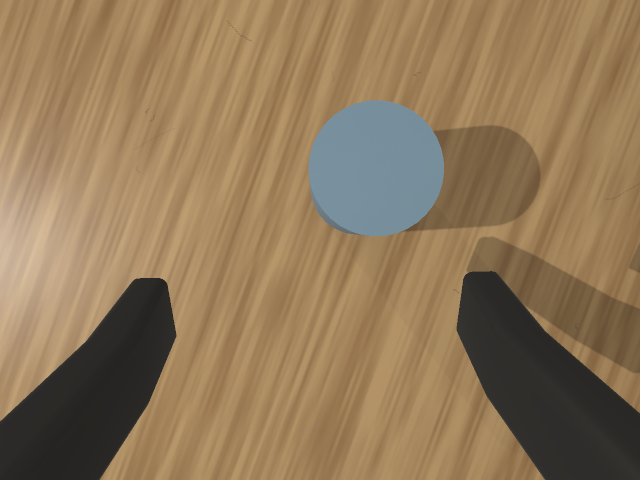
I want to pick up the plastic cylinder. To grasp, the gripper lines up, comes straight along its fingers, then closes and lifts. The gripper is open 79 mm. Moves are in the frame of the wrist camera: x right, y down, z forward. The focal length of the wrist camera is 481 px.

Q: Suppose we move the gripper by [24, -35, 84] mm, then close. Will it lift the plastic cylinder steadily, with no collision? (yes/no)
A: yes

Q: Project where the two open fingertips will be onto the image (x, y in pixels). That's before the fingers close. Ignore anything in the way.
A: [283, 204] and [459, 200]

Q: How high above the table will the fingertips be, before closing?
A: 72 mm
